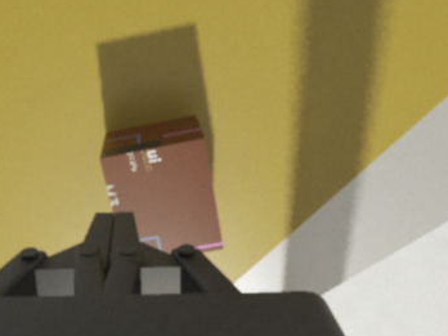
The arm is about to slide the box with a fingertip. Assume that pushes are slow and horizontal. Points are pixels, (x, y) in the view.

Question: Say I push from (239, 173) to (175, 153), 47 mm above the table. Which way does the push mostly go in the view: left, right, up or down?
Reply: left

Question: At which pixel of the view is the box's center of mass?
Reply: (162, 188)

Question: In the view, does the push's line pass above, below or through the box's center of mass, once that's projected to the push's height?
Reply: Above it

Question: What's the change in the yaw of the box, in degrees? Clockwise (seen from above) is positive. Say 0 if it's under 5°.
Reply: -32
